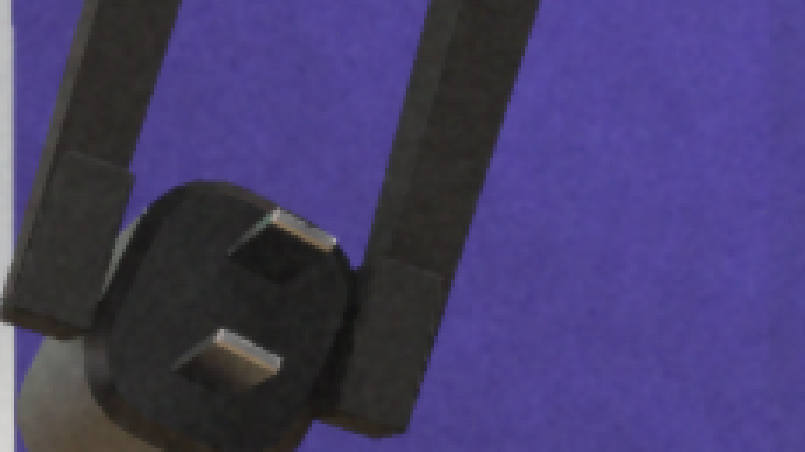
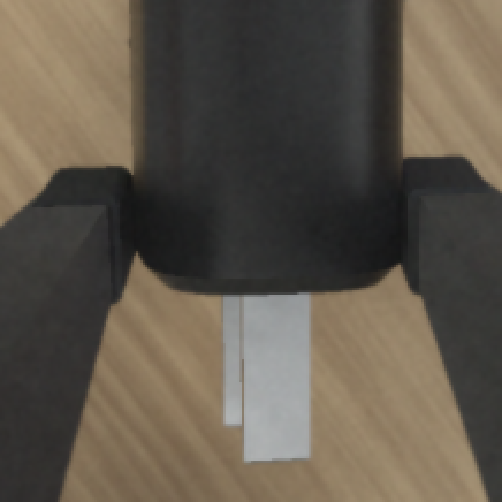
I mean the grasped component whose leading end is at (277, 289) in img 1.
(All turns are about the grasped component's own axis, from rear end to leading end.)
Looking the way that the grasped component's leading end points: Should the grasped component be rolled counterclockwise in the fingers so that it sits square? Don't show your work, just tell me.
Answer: No
